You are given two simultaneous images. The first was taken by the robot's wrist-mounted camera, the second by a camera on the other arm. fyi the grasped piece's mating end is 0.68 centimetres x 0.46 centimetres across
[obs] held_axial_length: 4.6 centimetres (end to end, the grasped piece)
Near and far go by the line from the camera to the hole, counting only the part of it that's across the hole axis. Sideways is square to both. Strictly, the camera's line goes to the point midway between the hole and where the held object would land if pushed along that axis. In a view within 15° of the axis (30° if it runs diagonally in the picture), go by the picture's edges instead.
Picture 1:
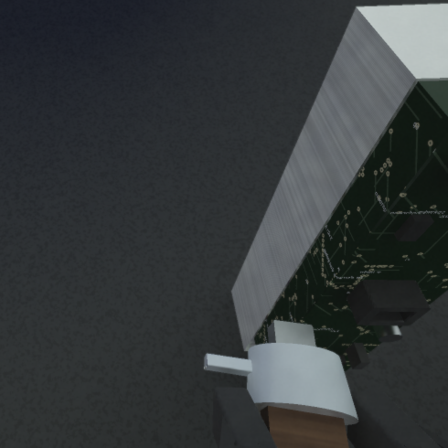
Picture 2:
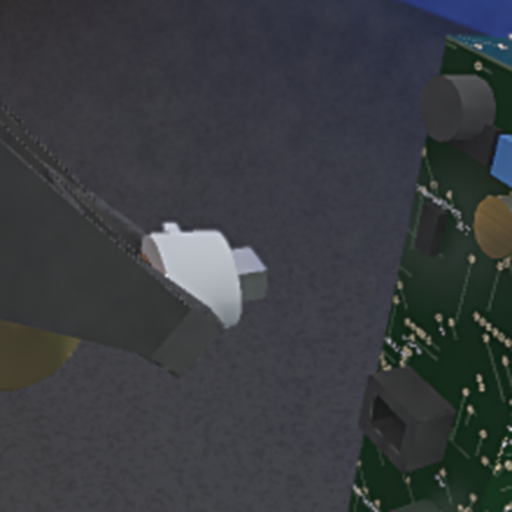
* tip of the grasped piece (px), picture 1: [289, 326]
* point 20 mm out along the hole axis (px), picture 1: [442, 423]
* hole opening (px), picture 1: [392, 316]
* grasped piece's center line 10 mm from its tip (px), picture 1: [296, 382]
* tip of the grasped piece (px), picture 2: [258, 272]
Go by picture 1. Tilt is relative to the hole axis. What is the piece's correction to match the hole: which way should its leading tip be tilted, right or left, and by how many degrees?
Left, 9 degrees
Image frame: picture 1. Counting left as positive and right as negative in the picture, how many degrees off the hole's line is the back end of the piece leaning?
9°
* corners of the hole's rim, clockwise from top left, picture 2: [374, 394], [405, 424], [398, 453], [368, 422]
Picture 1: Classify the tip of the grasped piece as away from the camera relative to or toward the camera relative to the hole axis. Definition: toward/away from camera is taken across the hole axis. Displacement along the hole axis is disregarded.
toward
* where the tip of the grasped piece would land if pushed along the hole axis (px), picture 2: [297, 265]
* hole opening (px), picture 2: [386, 423]
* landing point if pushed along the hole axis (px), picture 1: [279, 294]
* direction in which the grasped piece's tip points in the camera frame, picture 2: [0.90, -0.19, 0.39]
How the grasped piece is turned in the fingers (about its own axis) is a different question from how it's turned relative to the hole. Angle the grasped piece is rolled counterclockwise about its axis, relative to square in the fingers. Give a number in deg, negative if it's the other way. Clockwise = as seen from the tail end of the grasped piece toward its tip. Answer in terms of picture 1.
1
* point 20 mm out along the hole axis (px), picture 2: [253, 460]
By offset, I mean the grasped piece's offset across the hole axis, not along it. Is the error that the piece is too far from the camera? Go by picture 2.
Yes
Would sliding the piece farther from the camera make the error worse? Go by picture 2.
Yes
